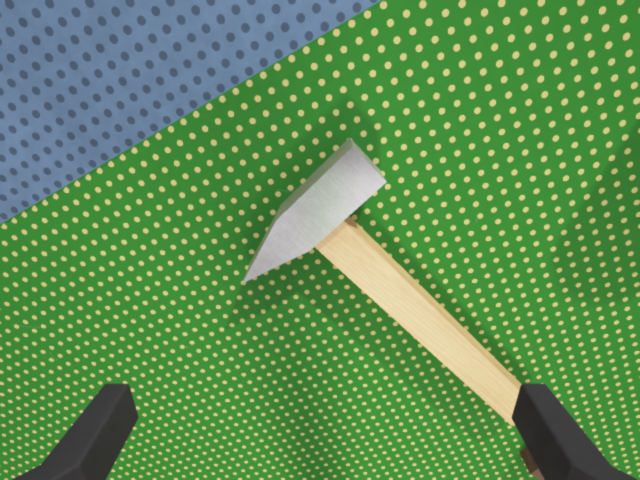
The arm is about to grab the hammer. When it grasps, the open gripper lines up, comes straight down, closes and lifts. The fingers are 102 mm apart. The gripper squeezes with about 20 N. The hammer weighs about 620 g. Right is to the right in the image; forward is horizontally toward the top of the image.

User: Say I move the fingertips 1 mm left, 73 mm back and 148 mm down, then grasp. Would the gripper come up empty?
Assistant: Yes

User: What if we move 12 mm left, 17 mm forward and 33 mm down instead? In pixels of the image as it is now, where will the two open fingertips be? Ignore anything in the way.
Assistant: [132, 283] and [442, 283]

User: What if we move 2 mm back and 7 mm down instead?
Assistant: [144, 388] and [501, 389]

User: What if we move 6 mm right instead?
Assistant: [156, 402] and [538, 403]

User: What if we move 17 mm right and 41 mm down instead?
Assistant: [231, 311] and [510, 311]
